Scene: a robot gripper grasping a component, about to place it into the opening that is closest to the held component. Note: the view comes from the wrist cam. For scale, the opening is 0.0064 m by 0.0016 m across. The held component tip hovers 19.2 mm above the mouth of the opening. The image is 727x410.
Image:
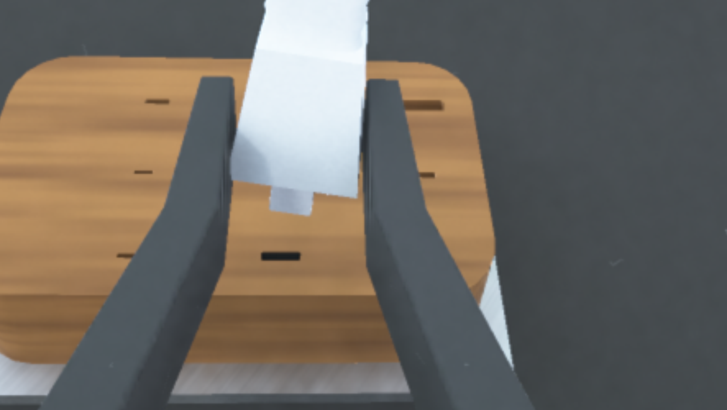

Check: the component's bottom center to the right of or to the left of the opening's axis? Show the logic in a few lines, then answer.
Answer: Bottom at (290, 210), opening at (280, 256)
Gap along the axis ≈ 19.2 mm
Pushed straight in, it lands at (289, 281)
Its miss has a component of 9.0 px to the right
Scale that way ≈ 6.28 px/mm
Offset = 9.0 / 6.28 = 1.4 mm
Answer: Right
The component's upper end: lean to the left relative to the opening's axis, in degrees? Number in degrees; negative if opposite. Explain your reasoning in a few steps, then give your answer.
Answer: Bottom at (290, 210)
30 mm back along its center line: (311, 45)
If it were straight, that would be at (290, 64)
The difference has a component of 21.7 px to the right
At about 8.2 px/mm, that's 21.7 / 8.2 = 2.6 mm
Its upper end leans asin(2.6 / 30) = 5° that way, so its bottom points to the left
Answer: -5
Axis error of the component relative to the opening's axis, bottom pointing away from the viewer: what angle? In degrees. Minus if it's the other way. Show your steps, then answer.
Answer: Bottom at (290, 210)
30 mm back along its center line: (311, 45)
If it were straight, that would be at (290, 64)
The difference has a component of 20.4 px away from the viewer
At about 5.86 px/mm, that's 20.4 / 5.86 = 3.5 mm
Its upper end leans asin(3.5 / 30) = 7° that way, so its bottom points toward the viewer
Answer: -7
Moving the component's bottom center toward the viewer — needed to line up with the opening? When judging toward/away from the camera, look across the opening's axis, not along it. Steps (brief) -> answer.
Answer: Bottom at (290, 210), opening at (280, 256)
Gap along the axis ≈ 19.2 mm
Pushed straight in, it lands at (289, 281)
Its miss has a component of 25.1 px toward the viewer
Scale that way ≈ 5.65 px/mm
Offset = 25.1 / 5.65 = 4.4 mm
Answer: No
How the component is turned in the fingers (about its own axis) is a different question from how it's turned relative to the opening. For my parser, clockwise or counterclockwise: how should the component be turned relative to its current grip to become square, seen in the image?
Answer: counterclockwise
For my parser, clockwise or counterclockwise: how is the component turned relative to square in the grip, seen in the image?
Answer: clockwise
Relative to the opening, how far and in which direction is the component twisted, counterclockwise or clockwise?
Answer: It's twisted 6° clockwise.
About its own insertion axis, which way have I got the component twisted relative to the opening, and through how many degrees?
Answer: Clockwise, through 6 degrees.
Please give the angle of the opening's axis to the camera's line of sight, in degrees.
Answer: 32
